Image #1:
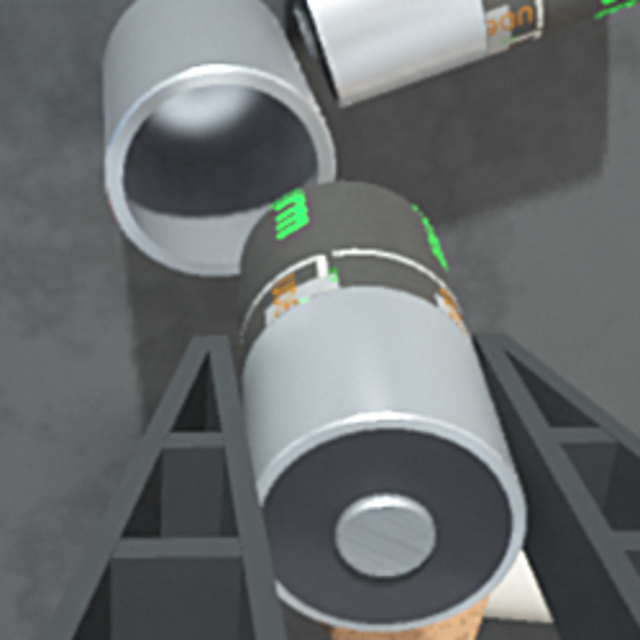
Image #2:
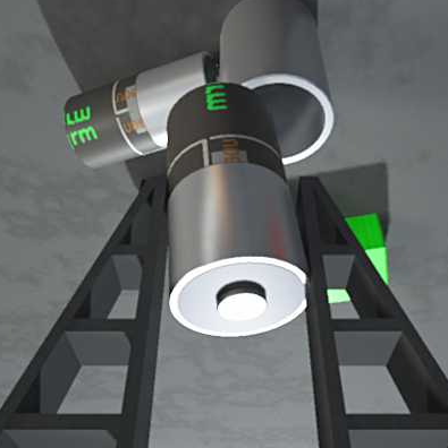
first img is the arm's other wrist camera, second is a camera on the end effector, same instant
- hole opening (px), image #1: (220, 177)
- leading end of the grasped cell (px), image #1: (339, 270)
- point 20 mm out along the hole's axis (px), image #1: (235, 245)
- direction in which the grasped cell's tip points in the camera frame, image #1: [0.07, -0.45, 0.89]
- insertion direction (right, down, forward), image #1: [-0.03, -0.44, 0.90]
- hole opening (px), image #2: (276, 123)
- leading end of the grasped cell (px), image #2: (220, 126)
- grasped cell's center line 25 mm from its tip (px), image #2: (229, 200)
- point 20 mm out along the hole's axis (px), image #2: (280, 176)
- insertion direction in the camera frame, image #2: [0.00, -0.74, 0.67]
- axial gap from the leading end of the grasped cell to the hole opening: 11 mm
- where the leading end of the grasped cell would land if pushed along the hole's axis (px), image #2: (220, 98)
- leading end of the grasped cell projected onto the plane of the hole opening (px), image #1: (324, 231)
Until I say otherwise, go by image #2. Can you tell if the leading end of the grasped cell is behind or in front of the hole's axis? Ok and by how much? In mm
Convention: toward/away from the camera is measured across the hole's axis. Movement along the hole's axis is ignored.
9 mm in front
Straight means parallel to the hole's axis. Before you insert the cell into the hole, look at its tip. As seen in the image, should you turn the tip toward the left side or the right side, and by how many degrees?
The right side, 5.5 degrees
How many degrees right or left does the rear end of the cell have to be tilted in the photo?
5.5° left.
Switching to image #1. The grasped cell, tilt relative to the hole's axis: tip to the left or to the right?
right
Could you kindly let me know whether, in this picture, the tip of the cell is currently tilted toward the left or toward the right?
The tip is tilted toward the right.
